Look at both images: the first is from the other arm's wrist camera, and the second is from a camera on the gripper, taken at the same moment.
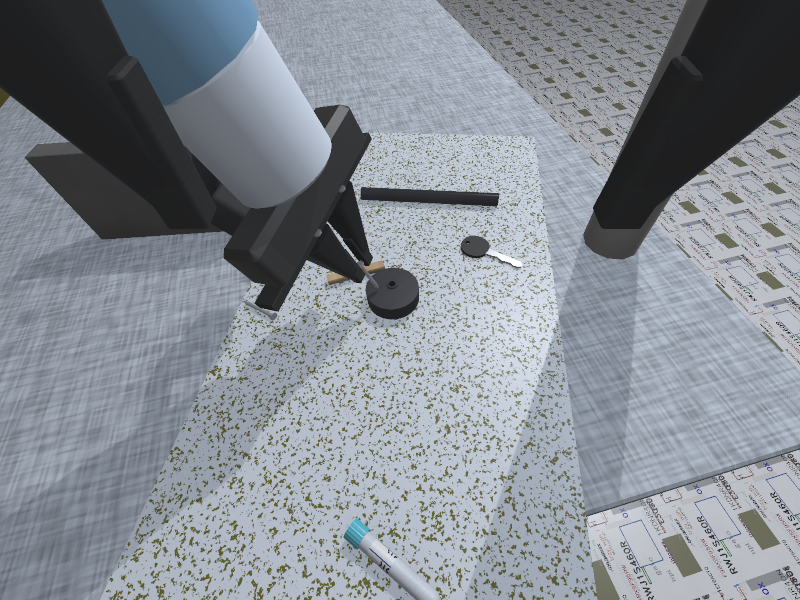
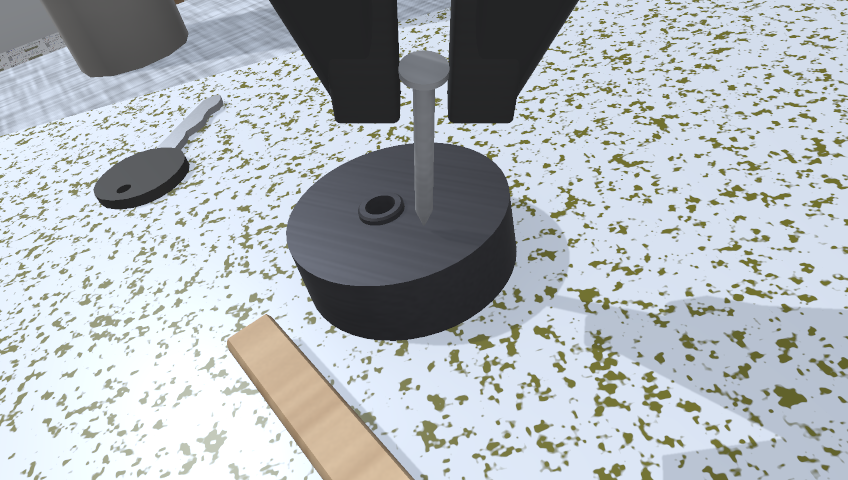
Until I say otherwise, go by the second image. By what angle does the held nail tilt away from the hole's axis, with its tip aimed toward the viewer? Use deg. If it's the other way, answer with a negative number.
-17

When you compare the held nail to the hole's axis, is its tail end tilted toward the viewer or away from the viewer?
Toward

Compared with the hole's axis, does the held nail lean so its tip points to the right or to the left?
Left

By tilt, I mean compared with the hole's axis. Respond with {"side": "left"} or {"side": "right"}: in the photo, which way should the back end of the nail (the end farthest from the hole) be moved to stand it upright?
{"side": "left"}

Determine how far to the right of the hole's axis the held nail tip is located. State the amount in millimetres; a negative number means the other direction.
6.7

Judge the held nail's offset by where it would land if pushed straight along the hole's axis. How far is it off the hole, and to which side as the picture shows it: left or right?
6.7 mm to the right

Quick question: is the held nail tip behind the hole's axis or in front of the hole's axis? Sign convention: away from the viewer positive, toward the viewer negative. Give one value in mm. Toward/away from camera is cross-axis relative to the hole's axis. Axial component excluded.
-9.6
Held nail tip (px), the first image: (378, 288)
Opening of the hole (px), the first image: (392, 283)
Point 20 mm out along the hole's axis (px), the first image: (390, 267)
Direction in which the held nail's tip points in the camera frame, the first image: [0.35, 0.49, 0.80]
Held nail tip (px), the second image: (423, 224)
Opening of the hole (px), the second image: (380, 204)
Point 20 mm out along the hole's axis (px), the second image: (350, 109)
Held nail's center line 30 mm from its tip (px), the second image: (423, 90)
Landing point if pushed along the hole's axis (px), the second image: (424, 225)
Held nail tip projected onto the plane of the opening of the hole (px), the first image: (378, 288)

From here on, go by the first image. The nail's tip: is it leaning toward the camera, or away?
away

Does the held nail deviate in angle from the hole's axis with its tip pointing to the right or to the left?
Right
